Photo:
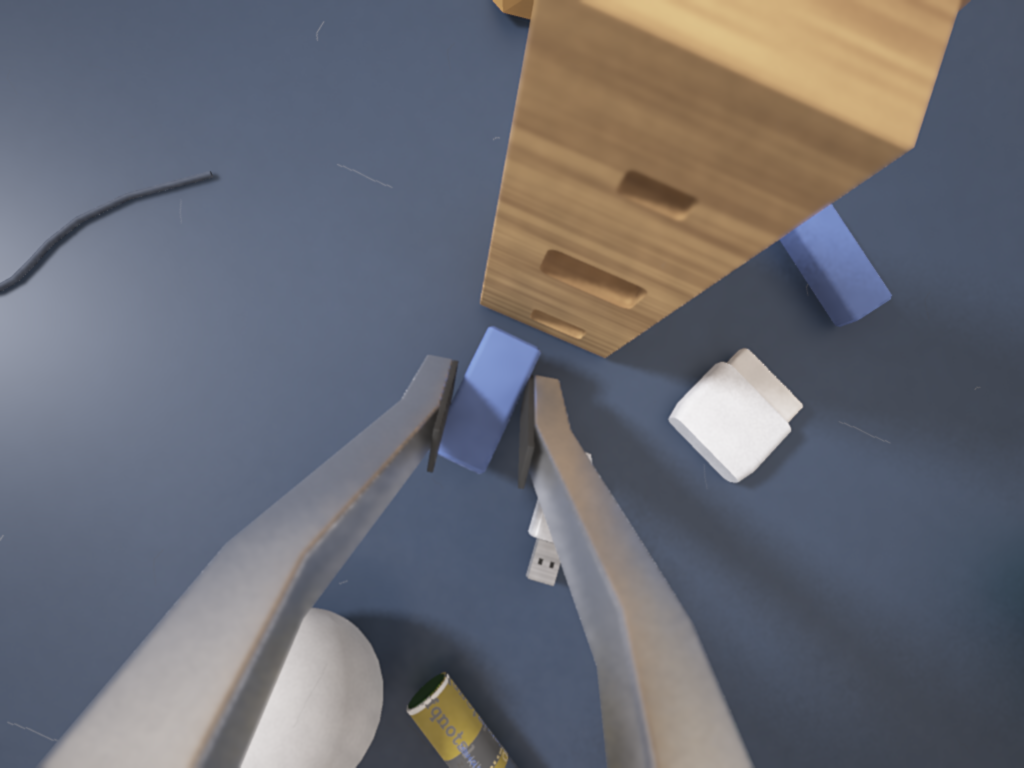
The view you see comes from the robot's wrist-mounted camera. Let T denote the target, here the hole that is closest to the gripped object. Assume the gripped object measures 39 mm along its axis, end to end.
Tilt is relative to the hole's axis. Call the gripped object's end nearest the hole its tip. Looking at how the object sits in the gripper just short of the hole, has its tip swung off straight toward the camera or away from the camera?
Its tip has swung 2° away from the camera.

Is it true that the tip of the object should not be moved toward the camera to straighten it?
No

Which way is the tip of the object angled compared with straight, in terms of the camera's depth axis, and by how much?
Away from the camera, 2°

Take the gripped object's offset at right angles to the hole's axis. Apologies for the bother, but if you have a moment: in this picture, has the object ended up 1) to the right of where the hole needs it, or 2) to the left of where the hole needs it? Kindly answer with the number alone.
2

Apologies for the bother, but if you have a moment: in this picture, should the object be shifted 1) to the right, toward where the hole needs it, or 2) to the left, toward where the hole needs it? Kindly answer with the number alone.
1

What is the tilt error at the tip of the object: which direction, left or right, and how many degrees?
Right, 3°

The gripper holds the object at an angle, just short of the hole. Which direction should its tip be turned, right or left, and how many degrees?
Left, 3 degrees
